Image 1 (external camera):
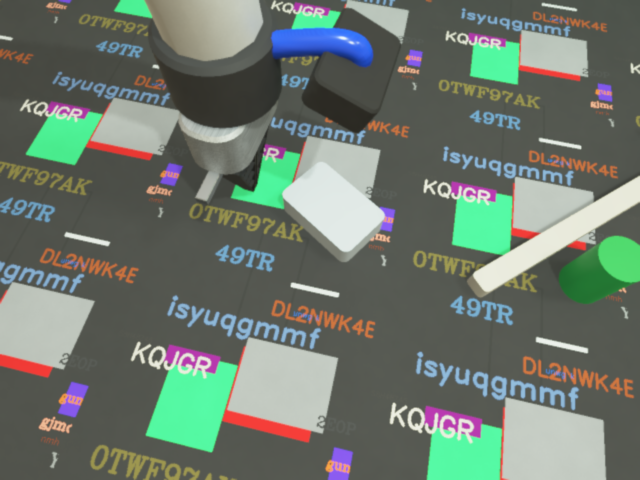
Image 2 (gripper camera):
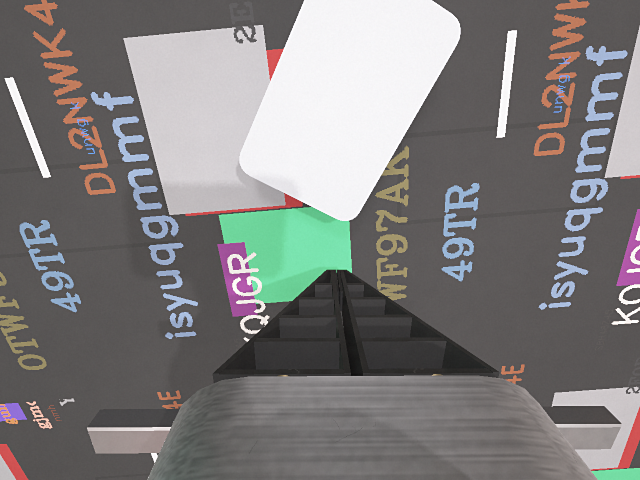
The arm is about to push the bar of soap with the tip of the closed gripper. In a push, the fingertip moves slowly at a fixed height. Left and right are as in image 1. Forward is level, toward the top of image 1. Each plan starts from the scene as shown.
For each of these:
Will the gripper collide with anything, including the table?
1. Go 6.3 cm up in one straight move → No.
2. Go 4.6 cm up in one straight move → No.
